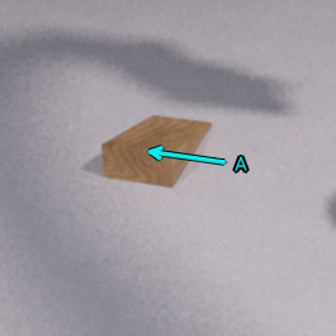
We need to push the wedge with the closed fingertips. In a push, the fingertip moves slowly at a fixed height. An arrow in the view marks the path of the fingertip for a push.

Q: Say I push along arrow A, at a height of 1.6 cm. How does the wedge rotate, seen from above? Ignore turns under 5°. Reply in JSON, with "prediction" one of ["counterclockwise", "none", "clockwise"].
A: {"prediction": "clockwise"}
